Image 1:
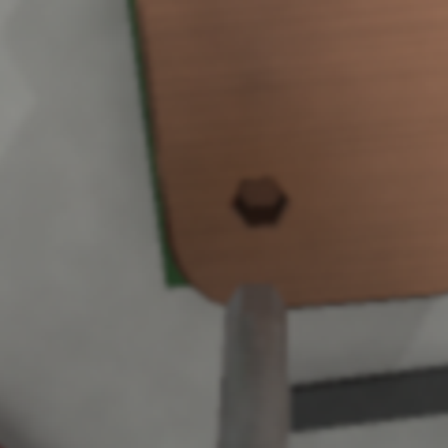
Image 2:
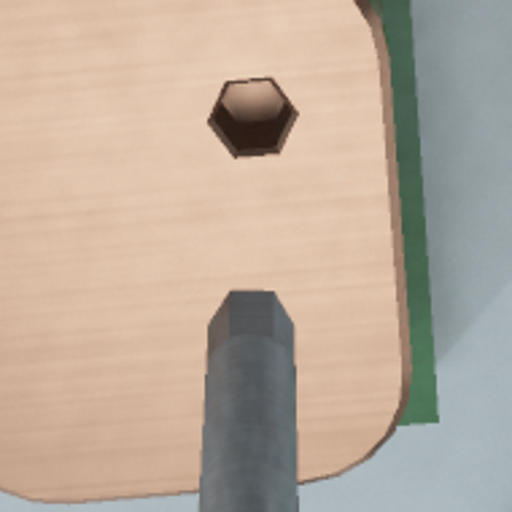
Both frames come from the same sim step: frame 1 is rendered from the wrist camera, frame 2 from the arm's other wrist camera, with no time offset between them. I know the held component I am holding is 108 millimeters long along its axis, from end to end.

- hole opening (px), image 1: [259, 205]
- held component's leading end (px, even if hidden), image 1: [256, 306]
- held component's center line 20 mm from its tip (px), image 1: [254, 382]
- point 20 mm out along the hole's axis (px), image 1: [259, 262]
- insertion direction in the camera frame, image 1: [0.01, -0.49, 0.87]
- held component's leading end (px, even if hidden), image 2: [251, 322]
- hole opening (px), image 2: [252, 118]
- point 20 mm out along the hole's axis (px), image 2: [251, 191]
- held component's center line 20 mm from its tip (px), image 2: [249, 432]
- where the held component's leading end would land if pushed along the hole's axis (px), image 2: [254, 153]
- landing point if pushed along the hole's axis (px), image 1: [258, 181]
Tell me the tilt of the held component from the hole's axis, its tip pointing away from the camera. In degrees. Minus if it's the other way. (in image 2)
-1
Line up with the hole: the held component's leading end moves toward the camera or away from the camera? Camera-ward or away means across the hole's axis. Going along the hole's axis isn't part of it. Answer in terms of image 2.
toward
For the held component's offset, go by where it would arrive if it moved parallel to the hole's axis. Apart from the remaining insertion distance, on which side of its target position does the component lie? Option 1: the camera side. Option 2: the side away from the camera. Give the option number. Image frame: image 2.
2
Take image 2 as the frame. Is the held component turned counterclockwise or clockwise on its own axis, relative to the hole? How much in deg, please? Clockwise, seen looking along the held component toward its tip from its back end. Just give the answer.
7° clockwise
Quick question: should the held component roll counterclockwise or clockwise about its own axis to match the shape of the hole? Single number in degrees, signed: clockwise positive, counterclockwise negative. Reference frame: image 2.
-7
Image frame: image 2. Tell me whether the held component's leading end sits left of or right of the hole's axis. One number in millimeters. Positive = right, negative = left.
0.3
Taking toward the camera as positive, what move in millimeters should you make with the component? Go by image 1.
-3.6 mm
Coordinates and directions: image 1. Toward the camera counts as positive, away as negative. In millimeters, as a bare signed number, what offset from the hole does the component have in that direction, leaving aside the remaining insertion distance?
3.6
